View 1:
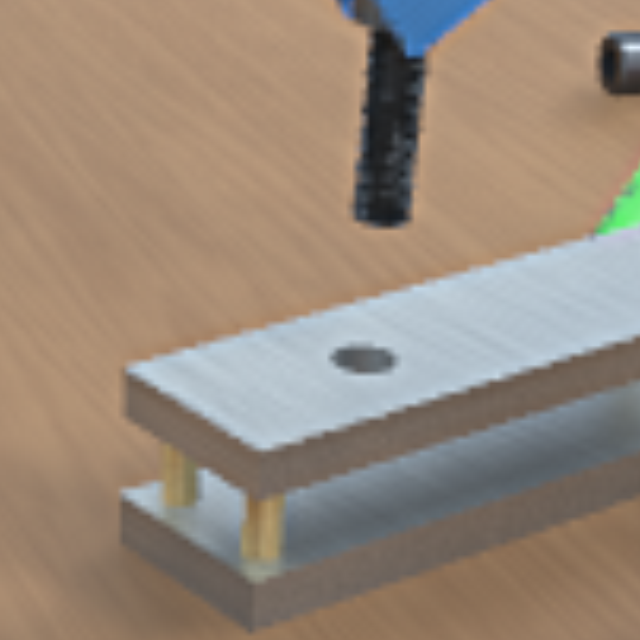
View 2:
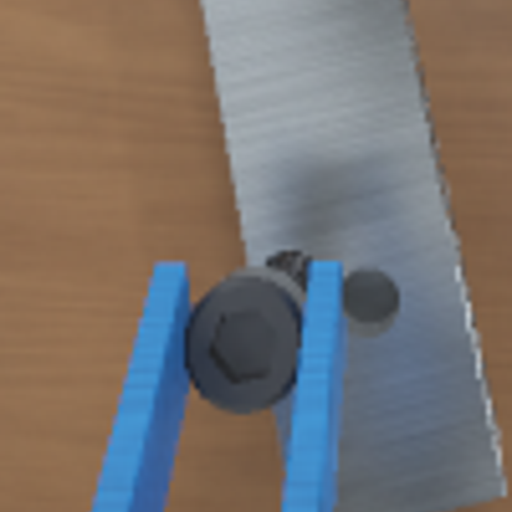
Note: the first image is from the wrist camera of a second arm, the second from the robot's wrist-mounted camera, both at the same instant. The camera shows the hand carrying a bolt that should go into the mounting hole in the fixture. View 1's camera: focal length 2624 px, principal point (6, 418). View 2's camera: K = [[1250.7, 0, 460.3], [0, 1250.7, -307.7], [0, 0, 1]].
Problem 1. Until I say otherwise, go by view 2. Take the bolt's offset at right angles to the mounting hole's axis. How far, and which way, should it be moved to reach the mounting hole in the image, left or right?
9 mm right
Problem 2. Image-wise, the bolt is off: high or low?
High
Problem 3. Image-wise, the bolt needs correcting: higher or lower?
Lower
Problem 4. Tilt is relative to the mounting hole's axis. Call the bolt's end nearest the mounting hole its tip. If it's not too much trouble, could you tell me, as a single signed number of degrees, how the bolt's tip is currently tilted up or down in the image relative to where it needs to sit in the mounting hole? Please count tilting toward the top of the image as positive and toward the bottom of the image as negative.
-2.5°
